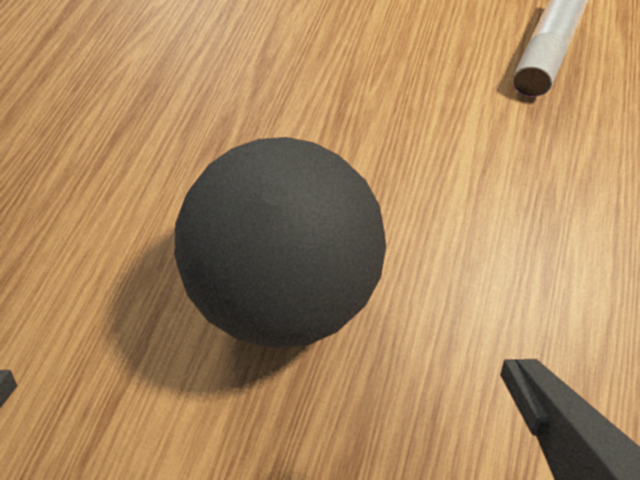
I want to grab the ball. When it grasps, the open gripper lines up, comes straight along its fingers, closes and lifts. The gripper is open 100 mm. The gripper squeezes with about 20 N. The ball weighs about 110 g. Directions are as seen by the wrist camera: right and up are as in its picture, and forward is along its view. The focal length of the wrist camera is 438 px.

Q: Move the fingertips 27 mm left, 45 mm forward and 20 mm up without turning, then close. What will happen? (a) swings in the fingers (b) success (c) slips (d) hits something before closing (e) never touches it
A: d

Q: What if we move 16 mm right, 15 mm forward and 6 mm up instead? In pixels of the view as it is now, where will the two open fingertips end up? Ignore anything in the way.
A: (127, 333) and (543, 325)

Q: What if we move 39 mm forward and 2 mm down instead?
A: (107, 341) and (447, 334)
